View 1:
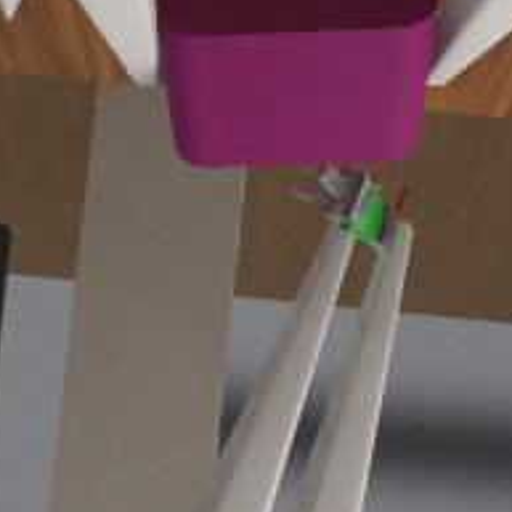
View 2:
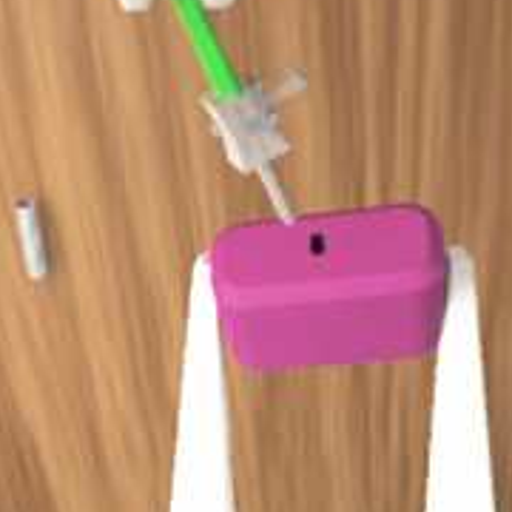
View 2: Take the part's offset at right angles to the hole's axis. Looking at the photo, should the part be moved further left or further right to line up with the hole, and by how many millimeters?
Further right, 3.4 mm
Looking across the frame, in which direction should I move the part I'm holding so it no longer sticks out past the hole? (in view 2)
To the right.
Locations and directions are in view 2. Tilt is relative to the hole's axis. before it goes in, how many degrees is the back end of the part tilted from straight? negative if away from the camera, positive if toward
-30°
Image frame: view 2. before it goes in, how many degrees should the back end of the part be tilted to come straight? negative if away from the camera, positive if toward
+30°
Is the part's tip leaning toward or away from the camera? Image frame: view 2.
It's leaning toward the camera.
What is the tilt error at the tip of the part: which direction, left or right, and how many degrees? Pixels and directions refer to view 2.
Right, 13°
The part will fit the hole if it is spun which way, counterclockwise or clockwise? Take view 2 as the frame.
clockwise
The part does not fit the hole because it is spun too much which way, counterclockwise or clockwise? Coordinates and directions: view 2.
counterclockwise
